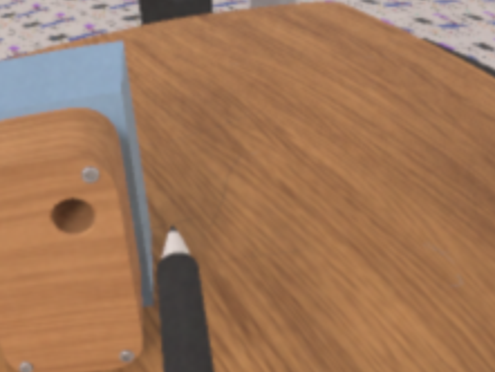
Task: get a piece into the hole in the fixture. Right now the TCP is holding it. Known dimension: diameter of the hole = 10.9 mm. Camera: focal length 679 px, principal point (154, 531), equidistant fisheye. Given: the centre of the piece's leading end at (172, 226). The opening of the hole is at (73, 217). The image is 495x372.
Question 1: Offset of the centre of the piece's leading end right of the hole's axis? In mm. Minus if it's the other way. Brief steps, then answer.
Leading end at (172, 226), hole at (73, 217)
Gap along the axis ≈ 10.1 mm
Pushed straight in, it lands at (170, 205)
Its miss has a component of 97.4 px right
Scale that way ≈ 4.04 px/mm
Offset = 97.4 / 4.04 = 24.1 mm
So: 24.1
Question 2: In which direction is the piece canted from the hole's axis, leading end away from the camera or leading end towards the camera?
away
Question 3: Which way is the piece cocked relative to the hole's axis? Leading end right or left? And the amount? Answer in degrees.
0 degrees
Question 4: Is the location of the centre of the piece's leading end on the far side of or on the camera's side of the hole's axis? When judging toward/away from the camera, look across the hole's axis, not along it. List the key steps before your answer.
Leading end at (172, 226), hole at (73, 217)
Gap along the axis ≈ 10.1 mm
Pushed straight in, it lands at (170, 205)
Its miss has a component of 13.3 px towards the camera
Scale that way ≈ 3.32 px/mm
Offset = 13.3 / 3.32 = 4.0 mm
So: camera's side
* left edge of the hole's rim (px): (51, 218)
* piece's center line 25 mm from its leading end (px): (179, 284)
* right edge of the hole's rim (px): (95, 217)
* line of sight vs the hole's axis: 32 degrees
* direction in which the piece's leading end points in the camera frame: [-0.03, -0.82, 0.57]
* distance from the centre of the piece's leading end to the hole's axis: 24.5 mm
